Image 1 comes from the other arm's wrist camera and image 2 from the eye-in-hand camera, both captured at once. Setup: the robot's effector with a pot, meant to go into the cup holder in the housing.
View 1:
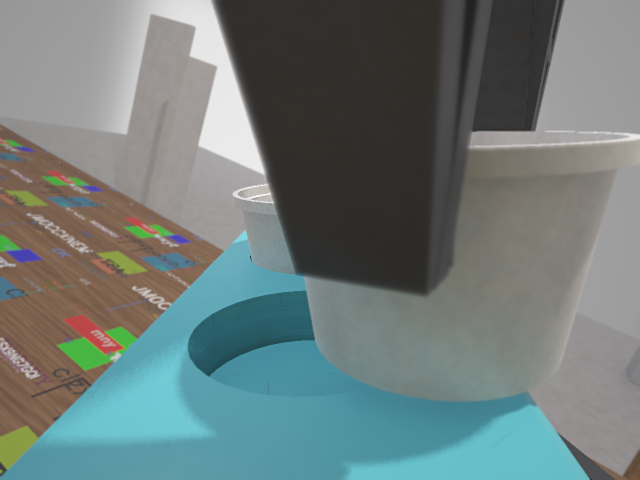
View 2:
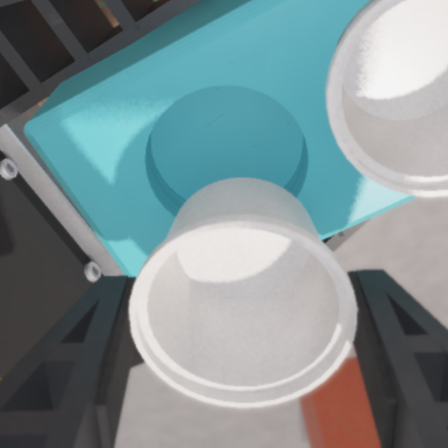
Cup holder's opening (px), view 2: (226, 163)
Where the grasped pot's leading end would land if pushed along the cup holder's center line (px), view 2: (242, 235)
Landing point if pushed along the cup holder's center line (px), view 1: (429, 348)
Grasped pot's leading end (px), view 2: (243, 242)
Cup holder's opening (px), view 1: (306, 330)
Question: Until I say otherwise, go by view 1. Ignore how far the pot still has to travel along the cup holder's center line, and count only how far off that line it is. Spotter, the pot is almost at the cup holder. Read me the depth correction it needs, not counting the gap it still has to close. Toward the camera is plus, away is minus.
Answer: -4 mm
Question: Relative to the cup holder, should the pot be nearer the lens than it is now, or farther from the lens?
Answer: Farther
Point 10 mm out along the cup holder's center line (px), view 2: (226, 188)
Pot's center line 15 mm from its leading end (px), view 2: (242, 291)
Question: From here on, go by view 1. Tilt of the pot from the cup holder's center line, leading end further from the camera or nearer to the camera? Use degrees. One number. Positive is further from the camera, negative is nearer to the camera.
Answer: +1.2
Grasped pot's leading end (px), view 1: (430, 331)
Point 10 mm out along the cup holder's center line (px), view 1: (304, 257)
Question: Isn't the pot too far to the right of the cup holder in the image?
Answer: Yes
